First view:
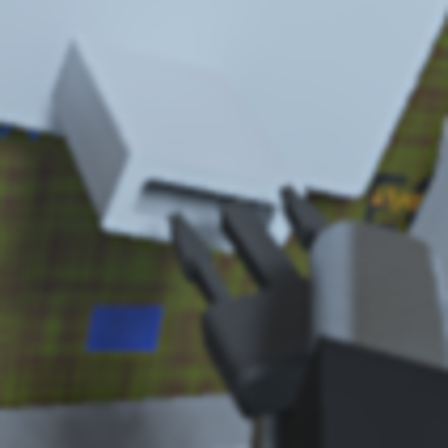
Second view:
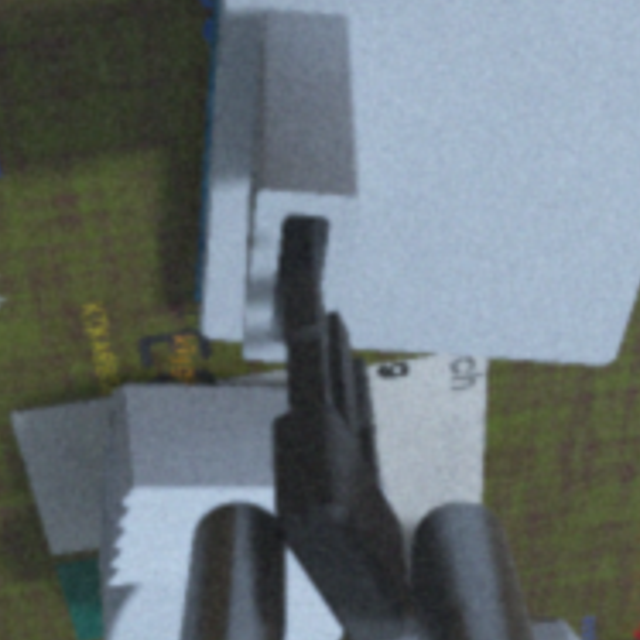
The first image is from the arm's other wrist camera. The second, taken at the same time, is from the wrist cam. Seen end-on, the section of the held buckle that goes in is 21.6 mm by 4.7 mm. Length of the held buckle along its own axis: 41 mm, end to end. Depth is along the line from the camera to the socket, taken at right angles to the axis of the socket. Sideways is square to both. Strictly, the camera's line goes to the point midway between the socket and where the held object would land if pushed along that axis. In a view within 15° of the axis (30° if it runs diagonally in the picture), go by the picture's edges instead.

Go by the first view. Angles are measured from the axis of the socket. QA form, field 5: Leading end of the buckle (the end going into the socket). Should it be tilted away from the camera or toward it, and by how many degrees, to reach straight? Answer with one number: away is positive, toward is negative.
-1.6°

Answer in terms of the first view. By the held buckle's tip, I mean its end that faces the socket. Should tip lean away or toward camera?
toward

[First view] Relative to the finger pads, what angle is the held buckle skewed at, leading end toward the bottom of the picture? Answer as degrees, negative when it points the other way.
+2.5

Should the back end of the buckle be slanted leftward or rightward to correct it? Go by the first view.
It should be slanted leftward.

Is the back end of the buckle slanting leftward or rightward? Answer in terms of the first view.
It slants rightward.

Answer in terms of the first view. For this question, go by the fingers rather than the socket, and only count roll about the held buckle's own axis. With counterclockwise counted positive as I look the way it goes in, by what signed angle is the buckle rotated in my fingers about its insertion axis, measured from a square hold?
21.7°

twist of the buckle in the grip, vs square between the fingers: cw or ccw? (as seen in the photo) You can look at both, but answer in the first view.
ccw

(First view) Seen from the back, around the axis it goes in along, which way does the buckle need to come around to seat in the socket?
Clockwise

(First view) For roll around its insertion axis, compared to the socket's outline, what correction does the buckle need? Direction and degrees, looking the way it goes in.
Clockwise 27.0°

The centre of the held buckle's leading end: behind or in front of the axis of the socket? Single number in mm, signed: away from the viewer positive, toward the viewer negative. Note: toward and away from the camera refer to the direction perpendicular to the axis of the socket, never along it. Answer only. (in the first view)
-2.1

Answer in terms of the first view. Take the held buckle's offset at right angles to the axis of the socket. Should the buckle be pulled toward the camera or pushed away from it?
pushed
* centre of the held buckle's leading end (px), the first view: (232, 212)
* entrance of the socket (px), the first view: (207, 208)
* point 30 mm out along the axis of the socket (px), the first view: (271, 322)
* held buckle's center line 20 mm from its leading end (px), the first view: (279, 282)
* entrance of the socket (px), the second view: (298, 282)
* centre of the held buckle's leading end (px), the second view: (325, 323)
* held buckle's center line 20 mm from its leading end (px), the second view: (335, 440)
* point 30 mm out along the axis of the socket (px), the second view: (298, 453)
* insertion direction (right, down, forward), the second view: [0.00, -0.66, 0.75]
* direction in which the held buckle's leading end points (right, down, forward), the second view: [-0.04, -0.66, 0.75]
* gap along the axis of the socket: 7.1 mm
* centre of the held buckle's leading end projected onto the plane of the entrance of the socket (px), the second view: (325, 286)
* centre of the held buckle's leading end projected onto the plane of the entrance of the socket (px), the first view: (218, 188)

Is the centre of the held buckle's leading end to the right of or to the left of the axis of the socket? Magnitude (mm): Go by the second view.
3.5 mm right

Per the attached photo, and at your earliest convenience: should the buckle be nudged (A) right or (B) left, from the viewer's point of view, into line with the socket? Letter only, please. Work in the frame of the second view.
B
